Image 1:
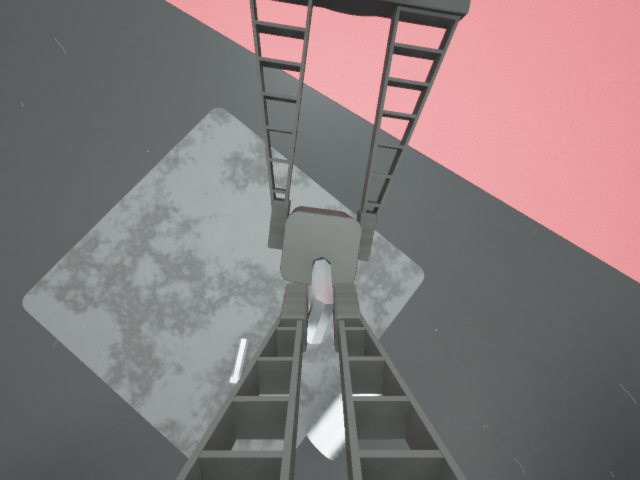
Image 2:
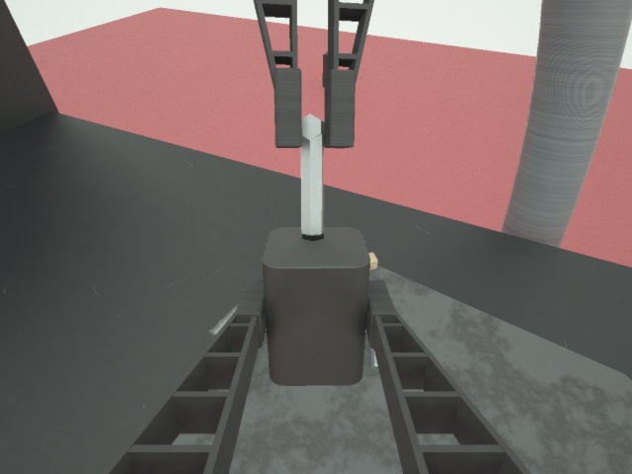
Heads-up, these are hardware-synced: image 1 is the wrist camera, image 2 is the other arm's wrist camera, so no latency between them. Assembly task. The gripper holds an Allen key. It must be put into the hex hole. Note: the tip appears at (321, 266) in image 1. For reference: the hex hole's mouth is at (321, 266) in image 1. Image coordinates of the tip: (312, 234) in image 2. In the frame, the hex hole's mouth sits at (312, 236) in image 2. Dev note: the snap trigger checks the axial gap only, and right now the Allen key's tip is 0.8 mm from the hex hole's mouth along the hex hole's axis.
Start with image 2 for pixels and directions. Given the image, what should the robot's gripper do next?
Swing the Allen key's rear end 12° toward the camera, pivoting on its tip. Roll it 10° counterclockwise, as seen from its rear end. Then slide it straight in.
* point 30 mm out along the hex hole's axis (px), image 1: (323, 282)
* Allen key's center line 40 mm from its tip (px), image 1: (321, 310)
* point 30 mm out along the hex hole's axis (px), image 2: (312, 155)
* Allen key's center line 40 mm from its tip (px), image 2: (312, 122)
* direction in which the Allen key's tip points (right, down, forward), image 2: [0.00, 0.98, 0.21]
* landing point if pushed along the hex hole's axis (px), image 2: (312, 236)
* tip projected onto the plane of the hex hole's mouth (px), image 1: (321, 266)
